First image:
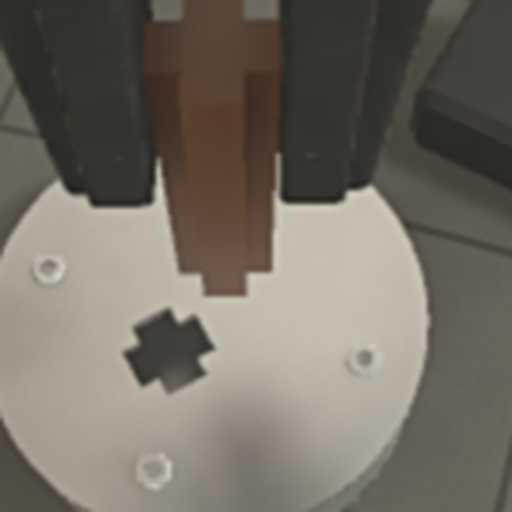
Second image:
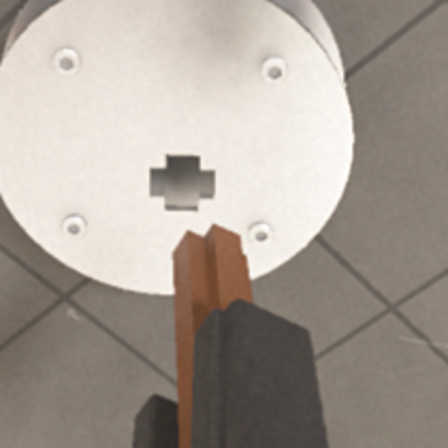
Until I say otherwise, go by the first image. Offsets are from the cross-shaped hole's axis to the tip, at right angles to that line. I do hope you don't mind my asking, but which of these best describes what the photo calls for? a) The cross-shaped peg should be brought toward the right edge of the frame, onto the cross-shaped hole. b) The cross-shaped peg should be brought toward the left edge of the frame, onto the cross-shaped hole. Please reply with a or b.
b
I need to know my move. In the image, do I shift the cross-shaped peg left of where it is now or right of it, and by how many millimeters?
Left of it, 9.0 mm
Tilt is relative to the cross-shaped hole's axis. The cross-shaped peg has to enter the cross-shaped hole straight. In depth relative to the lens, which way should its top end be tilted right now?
Away from the lens
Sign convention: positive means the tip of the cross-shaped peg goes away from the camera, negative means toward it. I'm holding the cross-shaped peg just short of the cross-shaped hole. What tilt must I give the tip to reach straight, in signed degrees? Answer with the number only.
-3
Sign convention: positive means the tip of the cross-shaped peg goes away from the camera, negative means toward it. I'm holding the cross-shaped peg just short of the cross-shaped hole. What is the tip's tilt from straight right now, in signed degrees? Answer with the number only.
3
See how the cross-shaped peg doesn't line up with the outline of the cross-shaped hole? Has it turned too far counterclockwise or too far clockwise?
clockwise
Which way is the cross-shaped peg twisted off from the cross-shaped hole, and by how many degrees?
Clockwise, 27°
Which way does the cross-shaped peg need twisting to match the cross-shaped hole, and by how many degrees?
Counterclockwise, 27°
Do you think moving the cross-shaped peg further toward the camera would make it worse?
Yes
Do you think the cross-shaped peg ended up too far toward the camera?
Yes
